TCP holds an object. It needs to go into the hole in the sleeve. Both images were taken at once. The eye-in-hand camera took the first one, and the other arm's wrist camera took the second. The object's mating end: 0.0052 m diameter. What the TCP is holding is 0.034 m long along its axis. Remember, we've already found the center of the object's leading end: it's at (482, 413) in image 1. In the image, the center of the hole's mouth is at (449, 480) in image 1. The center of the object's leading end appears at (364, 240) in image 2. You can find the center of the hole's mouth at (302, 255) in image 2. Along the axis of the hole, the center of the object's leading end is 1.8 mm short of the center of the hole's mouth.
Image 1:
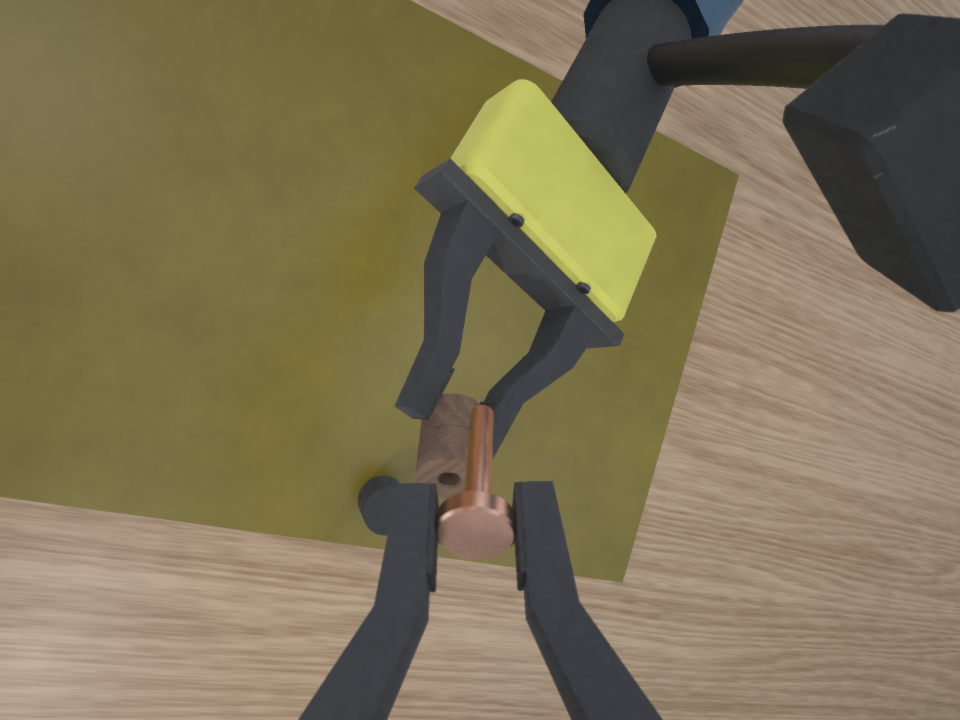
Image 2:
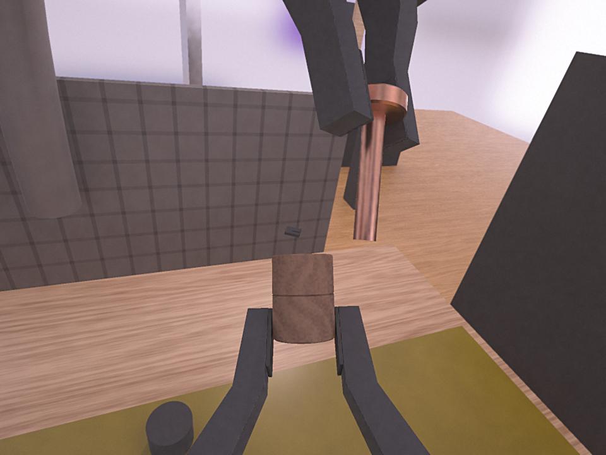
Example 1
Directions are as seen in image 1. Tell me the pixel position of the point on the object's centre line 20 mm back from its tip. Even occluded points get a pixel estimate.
(478, 478)
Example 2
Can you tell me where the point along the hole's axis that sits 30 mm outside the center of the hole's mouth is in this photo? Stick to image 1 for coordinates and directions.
(442, 591)
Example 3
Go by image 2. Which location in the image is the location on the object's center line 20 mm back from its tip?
(371, 154)
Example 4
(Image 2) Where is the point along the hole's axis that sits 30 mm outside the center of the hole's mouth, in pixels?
(300, 158)
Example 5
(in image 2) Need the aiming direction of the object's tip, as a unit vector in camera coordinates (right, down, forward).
[-0.09, 0.99, -0.07]
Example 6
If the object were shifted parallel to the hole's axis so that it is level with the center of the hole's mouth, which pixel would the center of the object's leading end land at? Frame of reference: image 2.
(364, 248)
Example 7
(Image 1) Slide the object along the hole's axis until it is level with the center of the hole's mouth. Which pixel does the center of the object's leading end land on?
(482, 408)
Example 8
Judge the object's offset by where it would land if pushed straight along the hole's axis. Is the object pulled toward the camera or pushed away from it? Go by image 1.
pulled
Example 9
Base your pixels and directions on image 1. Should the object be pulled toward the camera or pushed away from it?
pushed
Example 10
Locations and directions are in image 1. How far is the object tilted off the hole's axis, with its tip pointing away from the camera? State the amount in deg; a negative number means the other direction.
7
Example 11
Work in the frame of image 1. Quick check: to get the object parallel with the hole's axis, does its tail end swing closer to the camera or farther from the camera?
farther
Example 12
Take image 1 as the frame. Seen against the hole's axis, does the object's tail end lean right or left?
left
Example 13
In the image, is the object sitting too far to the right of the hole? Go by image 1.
Yes
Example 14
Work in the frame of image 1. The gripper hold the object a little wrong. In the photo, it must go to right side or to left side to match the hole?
Left side
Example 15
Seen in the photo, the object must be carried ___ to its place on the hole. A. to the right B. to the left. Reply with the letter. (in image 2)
B
